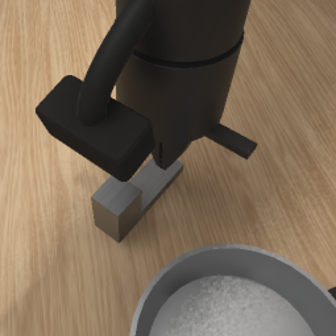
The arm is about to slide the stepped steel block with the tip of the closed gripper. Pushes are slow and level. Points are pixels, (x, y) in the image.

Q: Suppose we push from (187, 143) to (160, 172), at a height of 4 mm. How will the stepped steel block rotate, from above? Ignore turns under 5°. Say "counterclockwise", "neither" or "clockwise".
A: neither
